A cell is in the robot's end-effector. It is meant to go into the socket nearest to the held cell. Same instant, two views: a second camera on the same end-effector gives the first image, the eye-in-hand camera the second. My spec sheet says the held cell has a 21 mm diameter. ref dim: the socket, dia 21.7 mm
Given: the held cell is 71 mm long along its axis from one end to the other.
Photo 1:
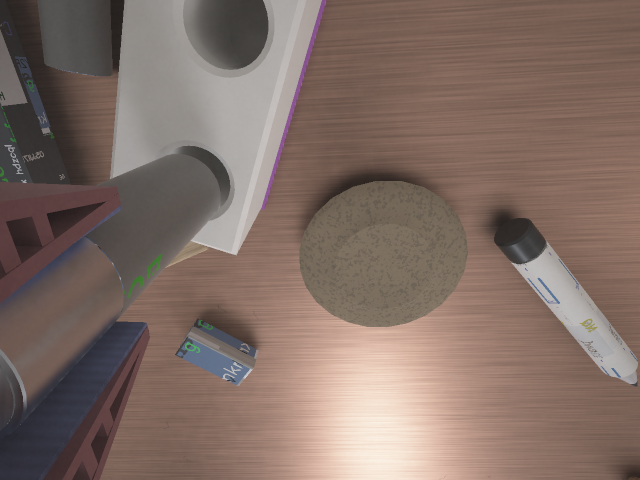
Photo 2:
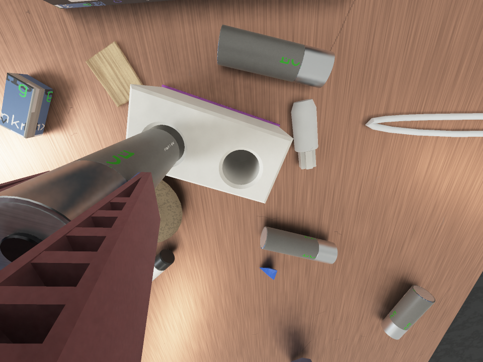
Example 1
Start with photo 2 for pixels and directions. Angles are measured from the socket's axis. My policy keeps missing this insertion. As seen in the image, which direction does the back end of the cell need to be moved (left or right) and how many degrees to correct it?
Left, 2 degrees
